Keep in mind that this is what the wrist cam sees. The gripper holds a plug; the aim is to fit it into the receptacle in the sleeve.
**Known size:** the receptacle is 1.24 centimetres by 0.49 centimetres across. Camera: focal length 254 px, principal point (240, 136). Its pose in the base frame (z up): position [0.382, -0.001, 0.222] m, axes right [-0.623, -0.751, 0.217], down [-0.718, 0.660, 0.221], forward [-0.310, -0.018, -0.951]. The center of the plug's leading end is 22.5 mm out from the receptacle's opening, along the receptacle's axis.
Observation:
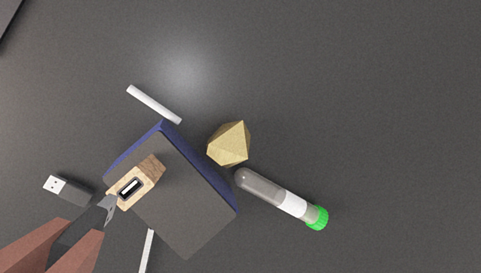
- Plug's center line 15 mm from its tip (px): (92, 225)
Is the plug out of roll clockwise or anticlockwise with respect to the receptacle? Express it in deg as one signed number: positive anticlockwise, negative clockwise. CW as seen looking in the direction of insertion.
+27
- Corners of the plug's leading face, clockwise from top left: (109, 192), (119, 196), (111, 218), (102, 214)
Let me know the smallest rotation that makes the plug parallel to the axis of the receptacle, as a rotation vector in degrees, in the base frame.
[10, 2, -2]
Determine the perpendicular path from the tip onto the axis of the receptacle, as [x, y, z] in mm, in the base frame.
[-0.9, -1.6, 0.1]
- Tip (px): (110, 205)
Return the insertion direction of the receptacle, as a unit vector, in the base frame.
[-0.15, 0.00, -0.99]
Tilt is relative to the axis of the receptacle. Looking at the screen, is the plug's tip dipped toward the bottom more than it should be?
No
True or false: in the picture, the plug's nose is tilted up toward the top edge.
True
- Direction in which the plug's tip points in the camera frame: [-0.01, -0.25, 0.97]
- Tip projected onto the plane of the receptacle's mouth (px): (126, 189)
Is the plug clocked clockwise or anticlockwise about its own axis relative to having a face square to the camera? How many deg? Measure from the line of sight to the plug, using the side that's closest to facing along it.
Anticlockwise, 22°
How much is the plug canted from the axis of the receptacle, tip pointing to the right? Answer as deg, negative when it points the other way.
+6
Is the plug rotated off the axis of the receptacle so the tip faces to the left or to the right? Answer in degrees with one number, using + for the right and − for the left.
+6
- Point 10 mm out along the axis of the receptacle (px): (123, 195)
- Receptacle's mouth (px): (130, 189)
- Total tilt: 10°
